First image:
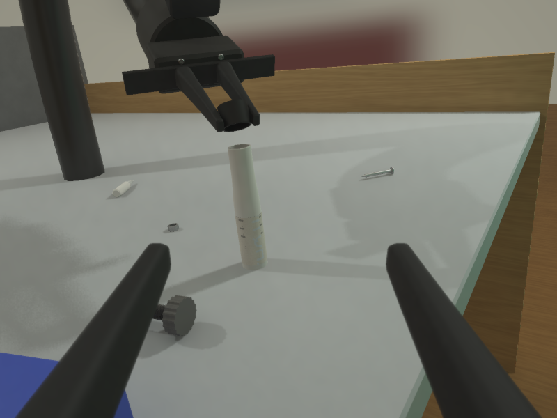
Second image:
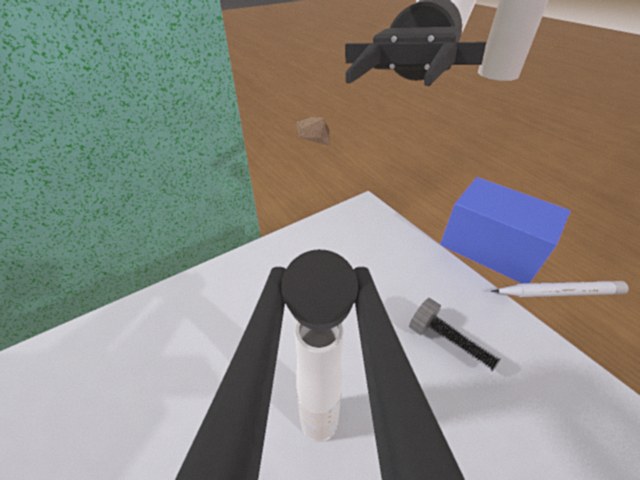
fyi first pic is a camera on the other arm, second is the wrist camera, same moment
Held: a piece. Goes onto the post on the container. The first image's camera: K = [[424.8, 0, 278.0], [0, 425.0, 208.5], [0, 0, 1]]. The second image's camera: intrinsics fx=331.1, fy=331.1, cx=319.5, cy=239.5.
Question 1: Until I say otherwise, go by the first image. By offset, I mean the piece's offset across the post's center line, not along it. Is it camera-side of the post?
Yes.
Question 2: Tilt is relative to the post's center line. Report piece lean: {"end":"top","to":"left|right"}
{"end":"top","to":"left"}
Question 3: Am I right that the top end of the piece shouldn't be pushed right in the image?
No
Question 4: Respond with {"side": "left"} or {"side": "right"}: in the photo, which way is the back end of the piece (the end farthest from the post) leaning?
{"side": "left"}
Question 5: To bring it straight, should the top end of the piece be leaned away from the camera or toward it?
Lean it 24.1 degrees toward the camera.
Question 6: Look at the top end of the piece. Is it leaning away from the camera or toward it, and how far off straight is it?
Away from the camera, 24.1 degrees
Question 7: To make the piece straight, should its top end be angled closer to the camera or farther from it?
It should be angled closer to the camera.
